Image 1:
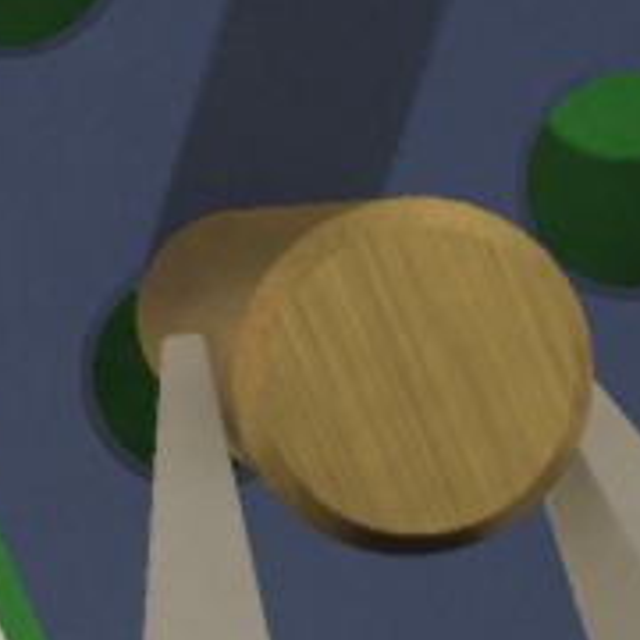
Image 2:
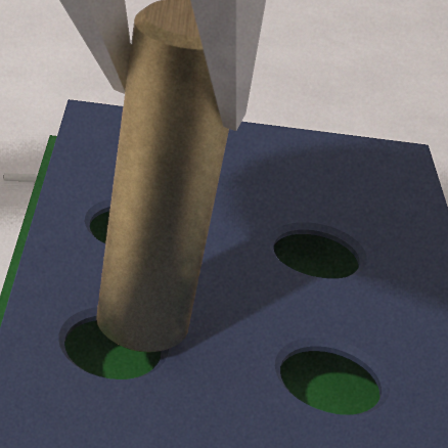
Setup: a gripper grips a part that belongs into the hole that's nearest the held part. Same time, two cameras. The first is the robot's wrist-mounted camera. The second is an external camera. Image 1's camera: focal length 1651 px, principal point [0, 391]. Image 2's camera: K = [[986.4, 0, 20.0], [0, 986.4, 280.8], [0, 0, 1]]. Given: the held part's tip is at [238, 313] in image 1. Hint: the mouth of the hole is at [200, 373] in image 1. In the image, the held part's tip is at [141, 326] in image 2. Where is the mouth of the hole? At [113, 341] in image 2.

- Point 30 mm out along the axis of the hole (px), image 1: [232, 397]
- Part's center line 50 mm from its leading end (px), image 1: [312, 341]
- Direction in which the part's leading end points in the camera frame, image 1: [0.00, -0.10, 1.00]
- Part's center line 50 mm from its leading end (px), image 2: [166, 172]
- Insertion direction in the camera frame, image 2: [-0.05, 0.79, 0.61]
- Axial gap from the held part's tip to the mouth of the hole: 2.5 mm
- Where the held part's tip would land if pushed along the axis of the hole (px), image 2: [140, 333]
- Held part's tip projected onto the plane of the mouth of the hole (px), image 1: [235, 312]

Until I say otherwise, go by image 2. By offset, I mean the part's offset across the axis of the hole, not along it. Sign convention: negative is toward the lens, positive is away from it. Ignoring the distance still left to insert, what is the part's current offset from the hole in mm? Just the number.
5.3

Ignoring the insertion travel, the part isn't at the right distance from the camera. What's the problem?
It's too far from the camera.

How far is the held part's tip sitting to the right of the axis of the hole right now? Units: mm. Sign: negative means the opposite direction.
7.0

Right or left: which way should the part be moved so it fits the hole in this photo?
left
